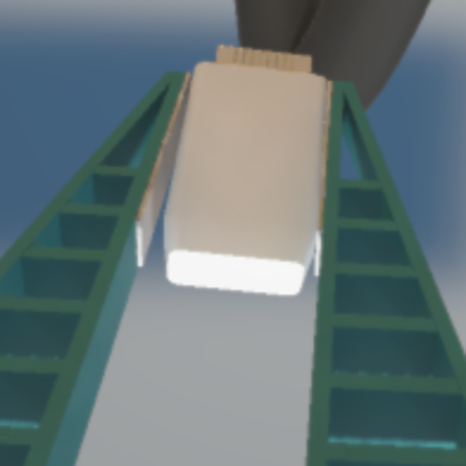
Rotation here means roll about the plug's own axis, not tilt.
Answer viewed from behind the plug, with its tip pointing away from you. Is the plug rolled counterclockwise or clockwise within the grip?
clockwise
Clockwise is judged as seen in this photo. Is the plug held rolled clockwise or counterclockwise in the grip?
clockwise
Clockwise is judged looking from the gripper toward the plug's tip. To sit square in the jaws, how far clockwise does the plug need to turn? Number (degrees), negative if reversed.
-6
